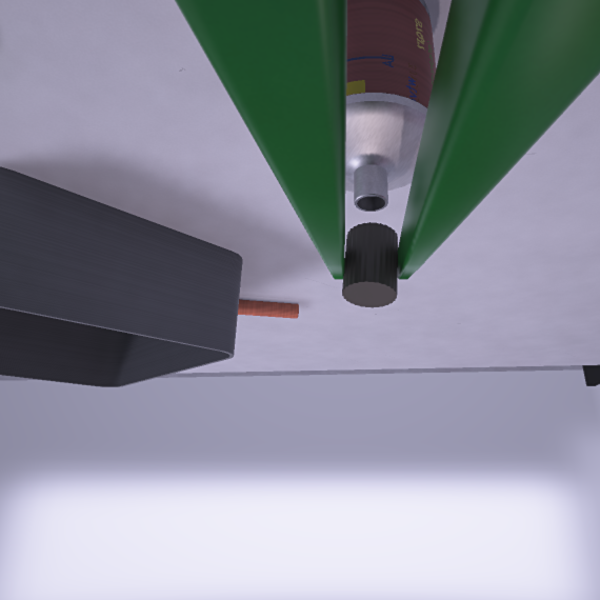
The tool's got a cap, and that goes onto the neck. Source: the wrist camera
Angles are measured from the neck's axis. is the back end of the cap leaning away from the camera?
no
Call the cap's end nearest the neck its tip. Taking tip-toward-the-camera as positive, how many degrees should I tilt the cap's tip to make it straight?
8.2 degrees
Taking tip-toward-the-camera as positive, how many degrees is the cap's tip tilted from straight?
-8.2 degrees
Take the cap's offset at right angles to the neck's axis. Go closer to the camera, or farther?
Closer.
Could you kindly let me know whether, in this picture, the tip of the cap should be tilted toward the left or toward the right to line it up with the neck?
The tip should be tilted toward the left.
